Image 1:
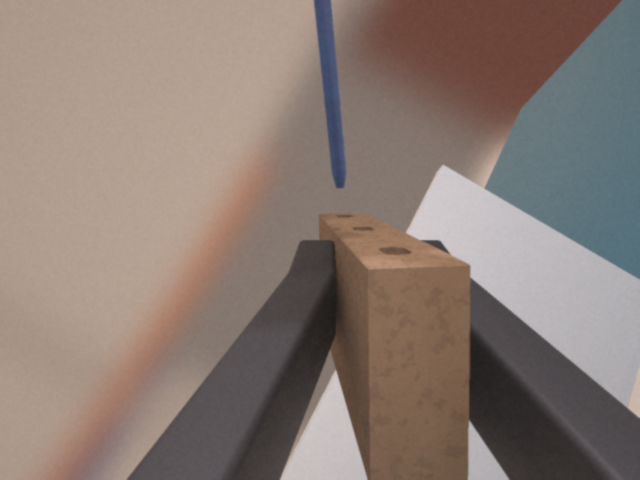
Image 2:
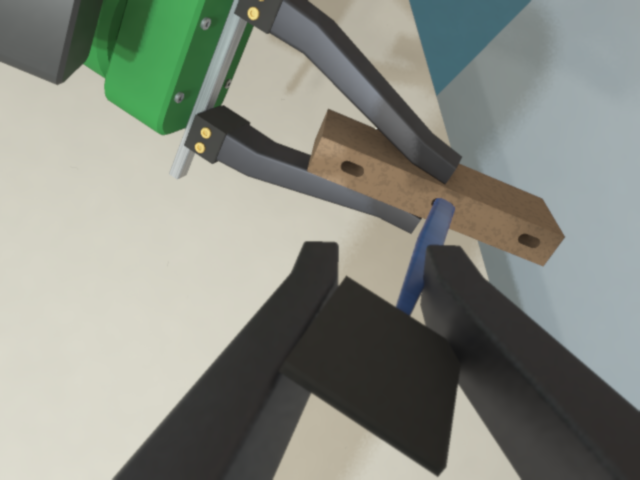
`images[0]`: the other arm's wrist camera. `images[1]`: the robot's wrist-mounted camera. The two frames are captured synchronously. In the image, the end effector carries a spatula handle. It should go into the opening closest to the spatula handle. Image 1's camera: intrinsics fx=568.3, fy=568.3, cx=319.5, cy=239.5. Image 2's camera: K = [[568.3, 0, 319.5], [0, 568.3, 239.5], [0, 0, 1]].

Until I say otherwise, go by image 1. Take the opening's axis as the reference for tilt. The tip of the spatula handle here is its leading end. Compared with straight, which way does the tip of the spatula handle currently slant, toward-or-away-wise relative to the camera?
Away from the camera
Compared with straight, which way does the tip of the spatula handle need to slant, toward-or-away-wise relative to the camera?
Toward the camera
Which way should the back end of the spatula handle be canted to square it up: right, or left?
It should be canted right.
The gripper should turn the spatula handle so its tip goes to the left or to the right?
So the tip goes to the left.
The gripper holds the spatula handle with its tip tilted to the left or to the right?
The tip is tilted to the right.
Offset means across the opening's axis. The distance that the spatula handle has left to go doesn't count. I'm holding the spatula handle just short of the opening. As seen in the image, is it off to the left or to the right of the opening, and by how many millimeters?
To the left, 5.5 mm
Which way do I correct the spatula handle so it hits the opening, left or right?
right
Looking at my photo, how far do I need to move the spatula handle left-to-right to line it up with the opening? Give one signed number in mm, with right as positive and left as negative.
+5.5 mm
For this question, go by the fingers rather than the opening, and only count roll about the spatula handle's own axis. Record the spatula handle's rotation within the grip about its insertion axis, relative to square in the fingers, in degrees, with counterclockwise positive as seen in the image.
-27°
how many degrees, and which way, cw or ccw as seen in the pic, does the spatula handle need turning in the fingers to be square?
27° ccw
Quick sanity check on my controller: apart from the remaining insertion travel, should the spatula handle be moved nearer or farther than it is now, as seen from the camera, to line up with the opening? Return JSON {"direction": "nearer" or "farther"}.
{"direction": "farther"}
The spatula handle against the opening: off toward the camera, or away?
toward the camera
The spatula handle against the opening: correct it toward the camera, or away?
away
